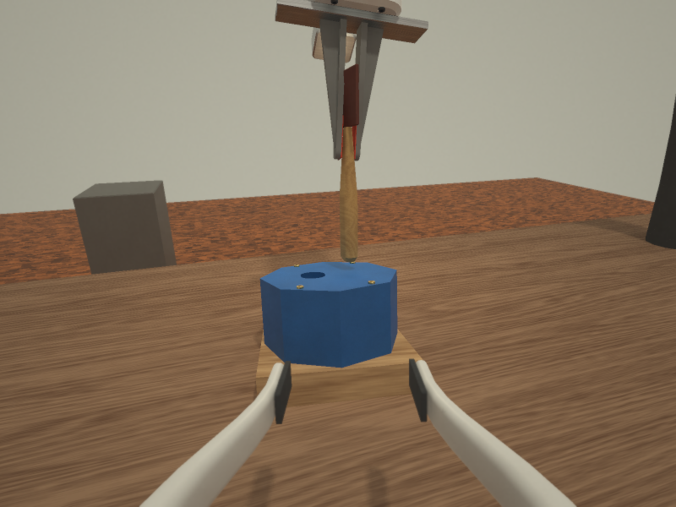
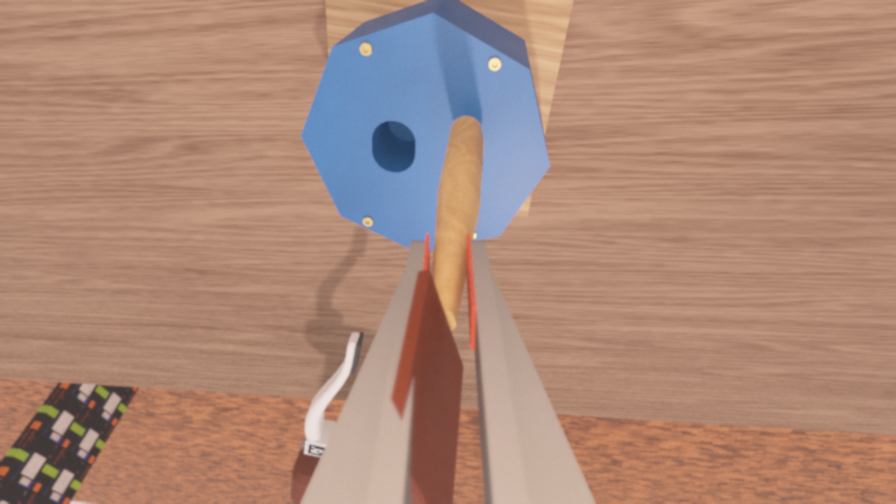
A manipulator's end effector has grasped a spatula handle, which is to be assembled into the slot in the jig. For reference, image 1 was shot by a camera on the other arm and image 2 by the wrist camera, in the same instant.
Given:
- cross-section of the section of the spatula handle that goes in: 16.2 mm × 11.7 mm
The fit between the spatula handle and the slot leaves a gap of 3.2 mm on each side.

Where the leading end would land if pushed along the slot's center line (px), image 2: (469, 125)
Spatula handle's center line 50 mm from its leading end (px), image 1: (348, 196)
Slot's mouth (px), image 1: (312, 275)
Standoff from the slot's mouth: 6.8 mm
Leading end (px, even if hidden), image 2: (468, 132)
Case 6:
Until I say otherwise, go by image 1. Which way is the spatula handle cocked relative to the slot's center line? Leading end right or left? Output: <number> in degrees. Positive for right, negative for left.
-0.9
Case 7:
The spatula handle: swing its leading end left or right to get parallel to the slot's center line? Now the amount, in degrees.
Right, 0.9°
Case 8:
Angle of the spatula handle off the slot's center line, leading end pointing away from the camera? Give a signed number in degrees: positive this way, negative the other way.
2.3
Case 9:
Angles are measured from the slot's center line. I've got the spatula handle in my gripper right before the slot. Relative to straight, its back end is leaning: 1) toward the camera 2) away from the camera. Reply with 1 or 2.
1
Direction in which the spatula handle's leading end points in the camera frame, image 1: [0.02, 0.98, 0.20]
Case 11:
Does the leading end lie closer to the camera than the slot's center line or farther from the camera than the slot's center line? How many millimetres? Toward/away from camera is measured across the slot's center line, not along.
Farther, 16.2 mm
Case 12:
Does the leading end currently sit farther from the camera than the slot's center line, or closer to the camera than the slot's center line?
Farther
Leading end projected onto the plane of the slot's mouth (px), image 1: (349, 269)
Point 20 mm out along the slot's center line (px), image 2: (383, 168)
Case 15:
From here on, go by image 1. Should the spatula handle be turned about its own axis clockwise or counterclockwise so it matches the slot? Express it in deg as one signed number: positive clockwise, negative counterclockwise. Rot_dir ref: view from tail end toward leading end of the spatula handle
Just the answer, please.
18.9
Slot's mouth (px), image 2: (393, 147)
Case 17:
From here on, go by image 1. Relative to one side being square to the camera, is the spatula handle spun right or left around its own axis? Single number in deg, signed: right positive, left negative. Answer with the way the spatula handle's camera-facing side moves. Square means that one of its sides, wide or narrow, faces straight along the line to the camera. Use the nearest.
28.1
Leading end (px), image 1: (349, 260)
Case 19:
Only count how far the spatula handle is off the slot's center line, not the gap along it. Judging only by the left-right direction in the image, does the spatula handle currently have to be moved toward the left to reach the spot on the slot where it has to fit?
Yes
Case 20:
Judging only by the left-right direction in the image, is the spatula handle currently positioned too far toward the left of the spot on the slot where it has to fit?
No
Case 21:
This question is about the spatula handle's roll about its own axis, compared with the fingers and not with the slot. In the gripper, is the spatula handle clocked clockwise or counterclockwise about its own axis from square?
Counterclockwise
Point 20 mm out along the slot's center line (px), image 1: (311, 248)
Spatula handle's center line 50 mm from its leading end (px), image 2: (459, 199)
